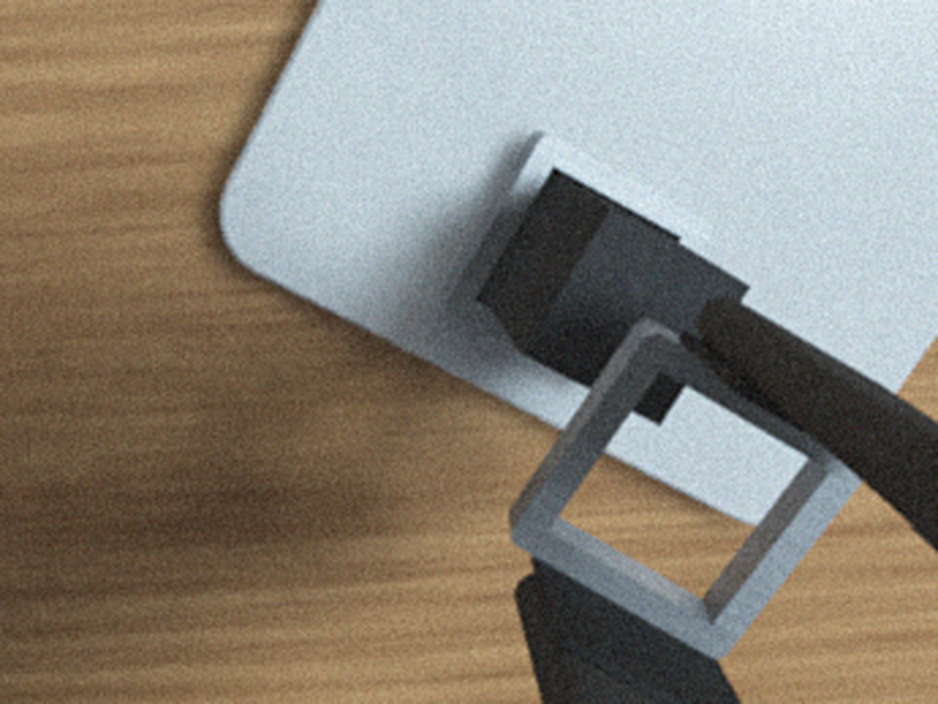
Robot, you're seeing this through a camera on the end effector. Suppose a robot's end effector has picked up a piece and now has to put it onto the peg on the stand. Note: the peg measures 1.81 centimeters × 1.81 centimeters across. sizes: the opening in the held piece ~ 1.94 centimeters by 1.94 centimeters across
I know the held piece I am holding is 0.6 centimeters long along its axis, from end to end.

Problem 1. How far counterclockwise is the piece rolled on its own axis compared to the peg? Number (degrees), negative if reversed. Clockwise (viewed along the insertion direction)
-1.3

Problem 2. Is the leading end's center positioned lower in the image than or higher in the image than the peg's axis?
lower

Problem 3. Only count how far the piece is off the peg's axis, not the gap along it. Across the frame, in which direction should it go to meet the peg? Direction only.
left

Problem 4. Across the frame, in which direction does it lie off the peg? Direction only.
right

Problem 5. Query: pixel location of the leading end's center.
(676,480)

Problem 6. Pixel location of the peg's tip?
(636,320)

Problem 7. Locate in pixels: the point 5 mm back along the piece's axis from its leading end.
(684,497)

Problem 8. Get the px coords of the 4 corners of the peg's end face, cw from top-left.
(610,208), (751,286), (660,426), (522,355)

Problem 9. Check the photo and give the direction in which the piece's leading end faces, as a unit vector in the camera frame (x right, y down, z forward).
[0.11, -0.30, 0.95]

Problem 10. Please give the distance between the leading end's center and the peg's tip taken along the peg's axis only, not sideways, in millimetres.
12.8

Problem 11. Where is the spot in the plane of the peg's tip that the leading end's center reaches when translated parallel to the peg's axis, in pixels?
(641,438)

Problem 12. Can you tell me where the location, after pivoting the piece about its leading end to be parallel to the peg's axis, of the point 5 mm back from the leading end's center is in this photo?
(692,498)
